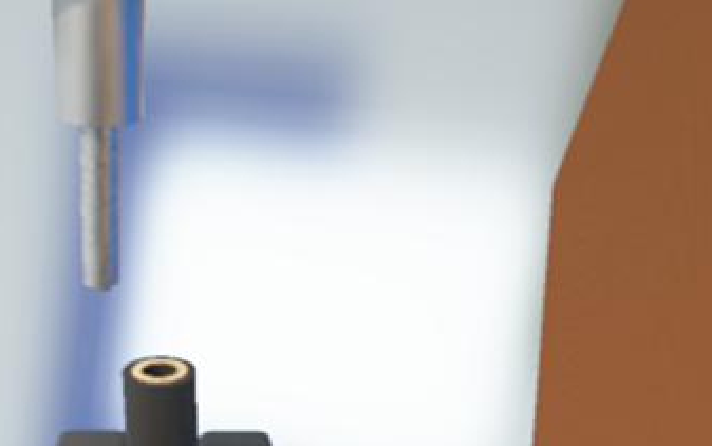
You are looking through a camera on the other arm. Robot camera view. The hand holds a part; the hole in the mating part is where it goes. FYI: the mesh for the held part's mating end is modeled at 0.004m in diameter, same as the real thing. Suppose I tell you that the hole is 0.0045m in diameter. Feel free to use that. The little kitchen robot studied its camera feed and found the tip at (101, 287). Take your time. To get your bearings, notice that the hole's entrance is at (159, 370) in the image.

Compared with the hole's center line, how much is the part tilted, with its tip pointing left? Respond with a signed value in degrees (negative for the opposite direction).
3

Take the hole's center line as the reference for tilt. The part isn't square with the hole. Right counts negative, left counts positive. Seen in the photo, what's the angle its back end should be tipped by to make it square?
3°

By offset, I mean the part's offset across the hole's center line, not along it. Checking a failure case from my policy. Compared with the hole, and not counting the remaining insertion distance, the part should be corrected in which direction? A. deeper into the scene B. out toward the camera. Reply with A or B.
B

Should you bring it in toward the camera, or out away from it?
In toward the camera

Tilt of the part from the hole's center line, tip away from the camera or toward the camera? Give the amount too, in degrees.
0 deg

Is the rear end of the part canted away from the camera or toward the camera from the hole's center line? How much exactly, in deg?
0 deg
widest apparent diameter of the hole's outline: 39 px
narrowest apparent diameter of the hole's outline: 16 px
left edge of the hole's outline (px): (140, 371)
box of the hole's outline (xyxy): [140, 362, 179, 378]
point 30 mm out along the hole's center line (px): (151, 93)
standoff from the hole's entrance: 9.7 mm
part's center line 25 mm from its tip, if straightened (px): (86, 41)
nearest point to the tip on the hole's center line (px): (157, 289)
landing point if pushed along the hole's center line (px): (106, 367)
